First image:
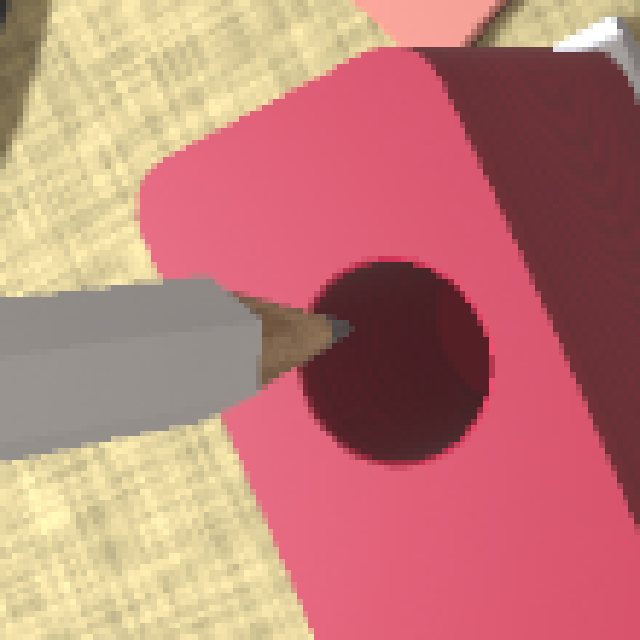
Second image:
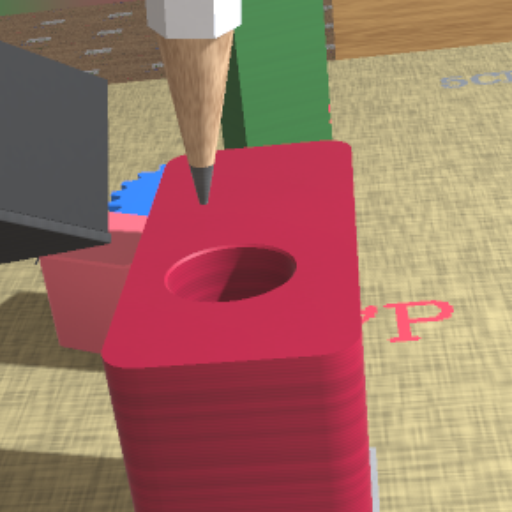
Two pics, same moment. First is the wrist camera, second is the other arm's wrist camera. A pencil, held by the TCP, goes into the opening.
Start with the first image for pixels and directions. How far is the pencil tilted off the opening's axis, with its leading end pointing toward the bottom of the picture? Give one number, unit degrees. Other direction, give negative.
4
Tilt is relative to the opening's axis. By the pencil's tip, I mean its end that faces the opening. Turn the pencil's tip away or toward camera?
away
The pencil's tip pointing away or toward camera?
toward
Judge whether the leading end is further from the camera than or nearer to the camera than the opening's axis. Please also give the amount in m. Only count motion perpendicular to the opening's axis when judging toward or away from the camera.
0.001 m nearer
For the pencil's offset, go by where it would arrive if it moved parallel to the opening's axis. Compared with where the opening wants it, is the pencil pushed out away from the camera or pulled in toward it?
Pulled in
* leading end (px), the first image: (345, 327)
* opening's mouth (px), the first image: (393, 362)
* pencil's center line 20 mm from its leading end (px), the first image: (219, 347)
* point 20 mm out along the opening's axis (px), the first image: (306, 393)
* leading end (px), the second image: (203, 203)
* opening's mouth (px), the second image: (230, 271)
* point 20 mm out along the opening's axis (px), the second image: (210, 125)
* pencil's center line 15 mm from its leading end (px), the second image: (197, 85)
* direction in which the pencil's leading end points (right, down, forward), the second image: [0.03, 0.78, 0.63]
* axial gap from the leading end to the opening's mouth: 0.011 m
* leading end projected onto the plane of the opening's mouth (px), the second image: (215, 285)
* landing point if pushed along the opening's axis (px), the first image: (392, 313)
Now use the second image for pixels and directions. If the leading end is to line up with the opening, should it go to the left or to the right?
right
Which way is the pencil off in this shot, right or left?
It's off to the left.
